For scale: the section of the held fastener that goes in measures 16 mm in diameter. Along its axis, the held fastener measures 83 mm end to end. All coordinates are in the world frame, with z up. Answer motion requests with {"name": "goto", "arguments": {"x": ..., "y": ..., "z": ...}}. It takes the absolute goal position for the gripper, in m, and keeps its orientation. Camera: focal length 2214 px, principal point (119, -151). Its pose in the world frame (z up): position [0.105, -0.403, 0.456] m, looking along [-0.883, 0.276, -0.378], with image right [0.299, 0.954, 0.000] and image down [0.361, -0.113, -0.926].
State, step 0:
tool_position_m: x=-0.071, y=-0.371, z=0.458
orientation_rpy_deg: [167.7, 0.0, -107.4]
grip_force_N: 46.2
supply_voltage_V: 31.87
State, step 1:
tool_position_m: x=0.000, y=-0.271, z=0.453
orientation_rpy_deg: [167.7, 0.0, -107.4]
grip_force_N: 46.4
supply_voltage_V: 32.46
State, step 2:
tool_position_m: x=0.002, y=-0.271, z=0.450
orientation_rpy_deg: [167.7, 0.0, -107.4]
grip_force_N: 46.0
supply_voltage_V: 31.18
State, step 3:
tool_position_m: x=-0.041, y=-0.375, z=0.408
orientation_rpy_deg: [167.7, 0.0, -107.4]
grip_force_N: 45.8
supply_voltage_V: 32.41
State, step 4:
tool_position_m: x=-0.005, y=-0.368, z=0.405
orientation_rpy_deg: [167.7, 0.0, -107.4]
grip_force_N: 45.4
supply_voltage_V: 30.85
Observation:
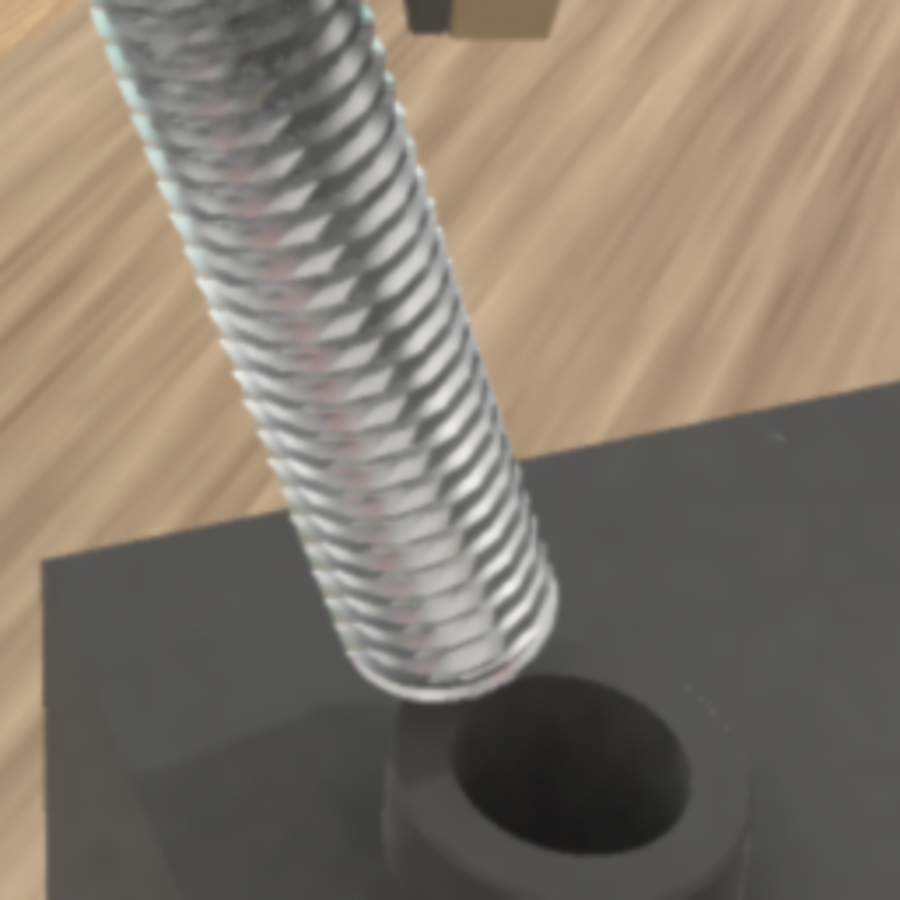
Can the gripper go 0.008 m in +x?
{"name": "goto", "arguments": {"x": 0.003, "y": -0.368, "z": 0.405}}
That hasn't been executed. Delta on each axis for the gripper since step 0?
x=0.066, y=0.003, z=-0.053
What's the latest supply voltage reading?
30.85 V
